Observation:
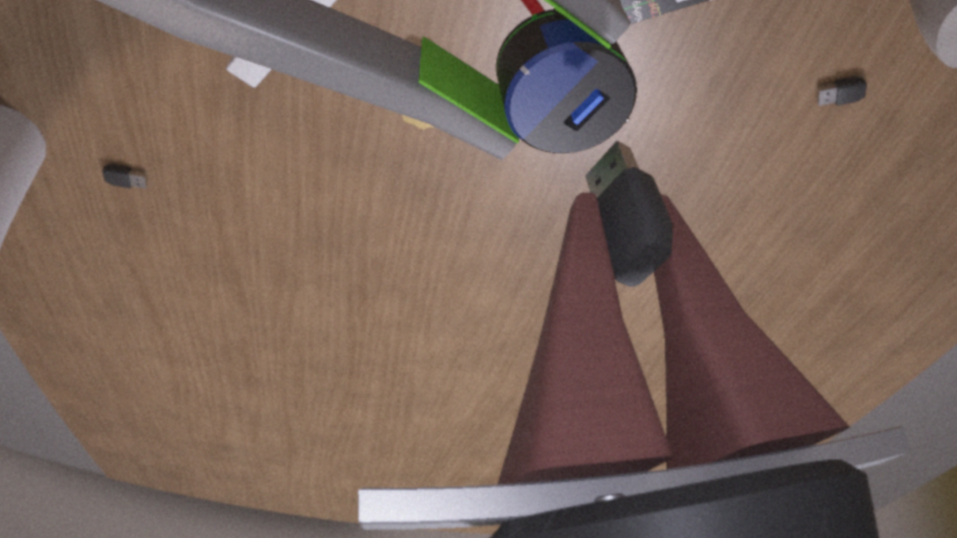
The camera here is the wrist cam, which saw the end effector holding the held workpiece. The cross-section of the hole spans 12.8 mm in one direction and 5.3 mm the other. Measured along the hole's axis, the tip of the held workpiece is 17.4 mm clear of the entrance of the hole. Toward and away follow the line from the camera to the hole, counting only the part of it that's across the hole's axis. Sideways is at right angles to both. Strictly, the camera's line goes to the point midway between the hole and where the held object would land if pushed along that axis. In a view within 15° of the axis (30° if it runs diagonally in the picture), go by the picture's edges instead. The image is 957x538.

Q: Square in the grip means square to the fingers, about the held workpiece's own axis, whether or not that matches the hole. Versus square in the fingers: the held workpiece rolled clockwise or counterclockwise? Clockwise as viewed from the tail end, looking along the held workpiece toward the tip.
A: Clockwise
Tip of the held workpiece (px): [607, 161]
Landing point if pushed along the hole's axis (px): [589, 116]
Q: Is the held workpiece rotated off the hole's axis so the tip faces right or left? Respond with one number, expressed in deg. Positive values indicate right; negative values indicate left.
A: 1.0
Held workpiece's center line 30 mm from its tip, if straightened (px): [644, 258]
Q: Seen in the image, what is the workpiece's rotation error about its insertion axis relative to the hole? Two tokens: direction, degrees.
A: anticlockwise 4.8
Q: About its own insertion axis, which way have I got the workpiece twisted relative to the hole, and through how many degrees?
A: Counterclockwise, through 4.8 degrees.
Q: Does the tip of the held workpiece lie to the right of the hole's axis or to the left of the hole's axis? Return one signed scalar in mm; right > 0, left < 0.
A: 0
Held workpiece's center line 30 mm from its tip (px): [640, 255]
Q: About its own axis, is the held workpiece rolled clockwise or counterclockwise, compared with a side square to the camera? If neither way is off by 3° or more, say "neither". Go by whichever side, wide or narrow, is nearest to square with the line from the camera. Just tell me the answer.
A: Counterclockwise
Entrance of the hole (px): [586, 110]
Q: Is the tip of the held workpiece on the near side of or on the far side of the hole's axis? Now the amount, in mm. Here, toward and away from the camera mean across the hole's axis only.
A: Far side, 2 mm
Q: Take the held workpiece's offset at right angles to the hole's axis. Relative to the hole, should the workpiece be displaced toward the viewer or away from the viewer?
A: Toward the viewer
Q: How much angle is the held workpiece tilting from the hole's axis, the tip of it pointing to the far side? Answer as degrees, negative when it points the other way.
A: 2.2
